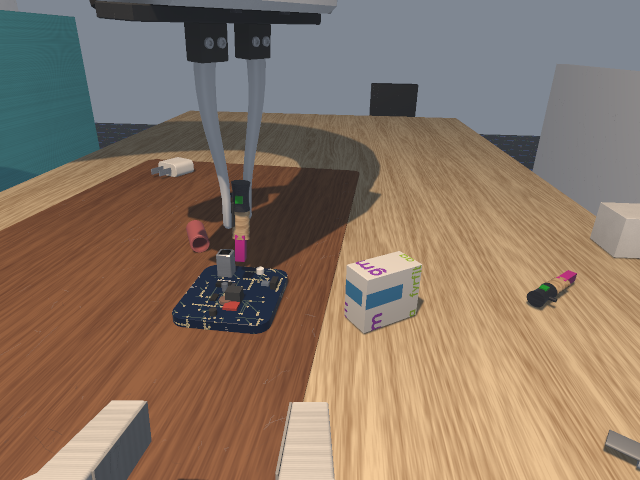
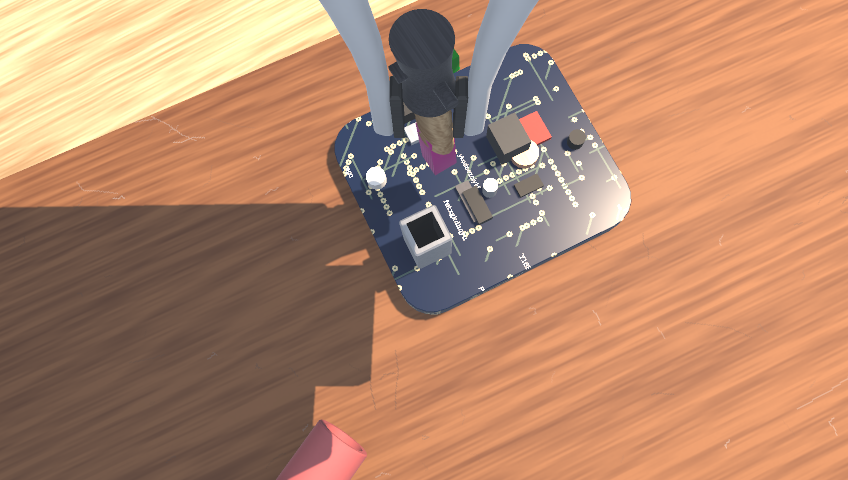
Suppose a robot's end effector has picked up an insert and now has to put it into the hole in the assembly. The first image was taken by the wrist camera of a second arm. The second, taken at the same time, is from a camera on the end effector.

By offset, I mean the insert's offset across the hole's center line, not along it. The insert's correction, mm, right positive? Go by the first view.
-9 mm
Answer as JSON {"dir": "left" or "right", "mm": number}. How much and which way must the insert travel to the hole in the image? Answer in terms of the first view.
{"dir": "left", "mm": 9}
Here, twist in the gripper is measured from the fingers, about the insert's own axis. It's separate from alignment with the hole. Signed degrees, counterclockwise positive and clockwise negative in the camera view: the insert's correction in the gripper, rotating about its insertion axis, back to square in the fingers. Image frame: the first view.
-31°
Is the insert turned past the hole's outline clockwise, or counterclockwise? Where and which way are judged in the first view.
counterclockwise
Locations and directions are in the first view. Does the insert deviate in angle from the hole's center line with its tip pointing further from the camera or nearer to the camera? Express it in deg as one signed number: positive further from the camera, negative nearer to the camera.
-1
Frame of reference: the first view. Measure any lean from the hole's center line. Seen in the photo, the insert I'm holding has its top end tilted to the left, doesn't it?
No
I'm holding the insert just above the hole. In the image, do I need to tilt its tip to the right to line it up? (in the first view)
Yes
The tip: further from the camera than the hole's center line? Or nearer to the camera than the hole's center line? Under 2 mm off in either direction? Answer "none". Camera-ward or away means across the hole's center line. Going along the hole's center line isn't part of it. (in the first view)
nearer
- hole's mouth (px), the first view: [225, 252]
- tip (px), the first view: [240, 259]
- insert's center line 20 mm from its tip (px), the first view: [240, 229]
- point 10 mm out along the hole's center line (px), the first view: [224, 237]
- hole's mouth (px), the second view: [425, 229]
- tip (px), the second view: [439, 159]
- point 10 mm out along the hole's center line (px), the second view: [423, 218]
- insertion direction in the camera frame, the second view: [0.03, 0.23, 0.97]
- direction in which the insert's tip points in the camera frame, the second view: [0.07, 0.26, 0.96]
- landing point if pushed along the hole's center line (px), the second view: [439, 161]
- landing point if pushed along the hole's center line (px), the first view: [240, 261]
